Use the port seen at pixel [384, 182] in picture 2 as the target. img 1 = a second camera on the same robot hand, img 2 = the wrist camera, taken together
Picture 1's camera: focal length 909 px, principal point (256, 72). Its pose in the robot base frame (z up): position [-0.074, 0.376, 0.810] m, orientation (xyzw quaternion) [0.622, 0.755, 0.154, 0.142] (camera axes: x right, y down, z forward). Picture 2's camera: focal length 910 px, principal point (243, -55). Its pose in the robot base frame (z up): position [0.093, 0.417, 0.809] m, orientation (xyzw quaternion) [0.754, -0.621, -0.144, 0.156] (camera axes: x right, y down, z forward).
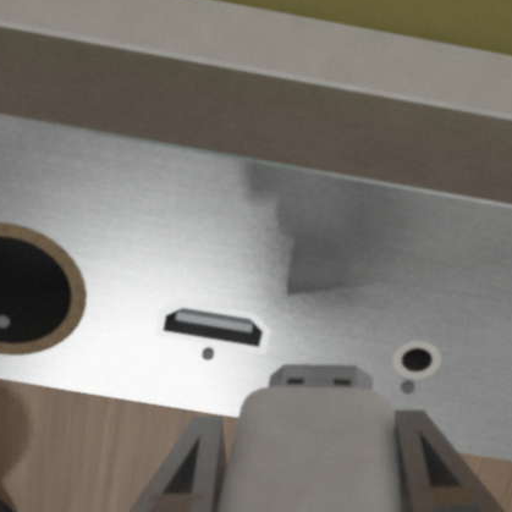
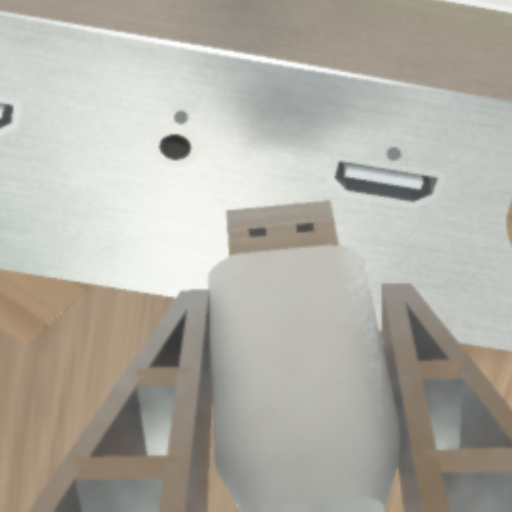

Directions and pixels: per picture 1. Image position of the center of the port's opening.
(213, 326)
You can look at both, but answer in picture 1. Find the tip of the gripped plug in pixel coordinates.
(320, 378)
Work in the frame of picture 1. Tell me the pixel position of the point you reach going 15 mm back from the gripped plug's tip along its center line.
(314, 449)
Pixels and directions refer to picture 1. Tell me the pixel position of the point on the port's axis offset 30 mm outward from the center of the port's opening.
(196, 498)
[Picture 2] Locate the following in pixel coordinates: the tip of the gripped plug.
(278, 215)
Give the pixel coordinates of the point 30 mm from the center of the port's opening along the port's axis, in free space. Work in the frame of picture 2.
(415, 355)
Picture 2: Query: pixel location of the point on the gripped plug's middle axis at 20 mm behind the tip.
(296, 353)
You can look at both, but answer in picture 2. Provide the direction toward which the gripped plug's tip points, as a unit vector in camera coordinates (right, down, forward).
[-0.07, -0.56, 0.83]
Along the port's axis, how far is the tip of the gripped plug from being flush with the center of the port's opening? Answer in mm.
8.8 mm
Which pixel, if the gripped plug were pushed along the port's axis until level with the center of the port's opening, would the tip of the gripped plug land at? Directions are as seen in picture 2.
(278, 173)
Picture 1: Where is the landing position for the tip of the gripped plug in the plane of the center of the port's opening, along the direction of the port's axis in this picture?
(318, 335)
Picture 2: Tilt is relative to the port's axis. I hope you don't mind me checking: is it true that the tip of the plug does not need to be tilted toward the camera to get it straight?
Yes
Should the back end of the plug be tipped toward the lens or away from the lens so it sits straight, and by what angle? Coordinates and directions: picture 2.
Toward the lens, 10°
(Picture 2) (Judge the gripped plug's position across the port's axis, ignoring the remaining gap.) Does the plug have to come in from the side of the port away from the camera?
No
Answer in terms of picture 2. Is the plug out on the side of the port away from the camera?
No
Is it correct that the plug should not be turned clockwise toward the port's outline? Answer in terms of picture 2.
No
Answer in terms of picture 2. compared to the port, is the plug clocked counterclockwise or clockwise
counterclockwise
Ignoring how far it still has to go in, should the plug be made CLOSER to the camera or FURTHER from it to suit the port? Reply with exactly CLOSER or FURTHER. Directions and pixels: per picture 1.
CLOSER
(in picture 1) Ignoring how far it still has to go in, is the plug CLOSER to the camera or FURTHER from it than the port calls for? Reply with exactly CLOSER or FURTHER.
FURTHER
